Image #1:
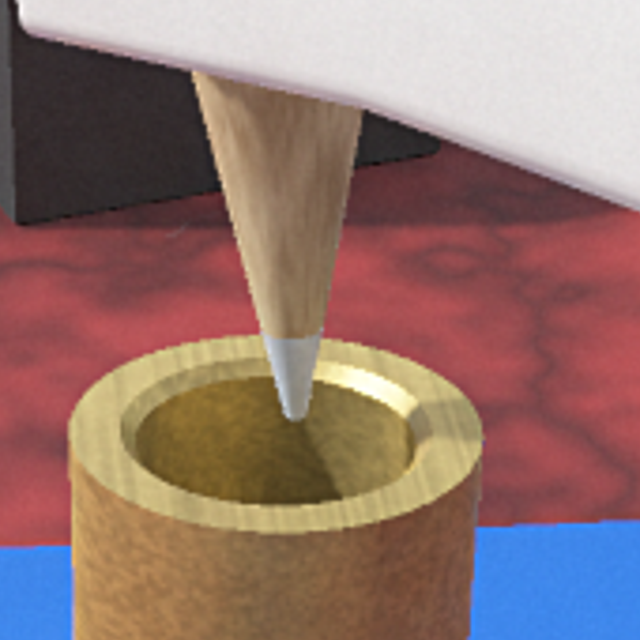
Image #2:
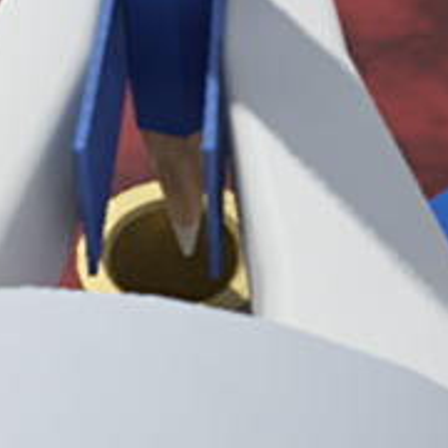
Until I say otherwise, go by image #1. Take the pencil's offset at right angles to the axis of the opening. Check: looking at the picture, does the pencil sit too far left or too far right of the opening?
Too far right
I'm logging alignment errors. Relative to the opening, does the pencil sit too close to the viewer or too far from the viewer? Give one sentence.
It sits too far from the viewer.
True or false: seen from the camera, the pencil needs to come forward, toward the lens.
True
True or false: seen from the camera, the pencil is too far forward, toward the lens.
False
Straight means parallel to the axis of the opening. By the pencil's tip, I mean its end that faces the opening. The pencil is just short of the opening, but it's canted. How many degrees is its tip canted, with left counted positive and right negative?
-4°
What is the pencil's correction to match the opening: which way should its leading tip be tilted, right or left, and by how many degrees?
Left, 4 degrees
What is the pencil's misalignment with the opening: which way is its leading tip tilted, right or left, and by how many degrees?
Right, 4 degrees
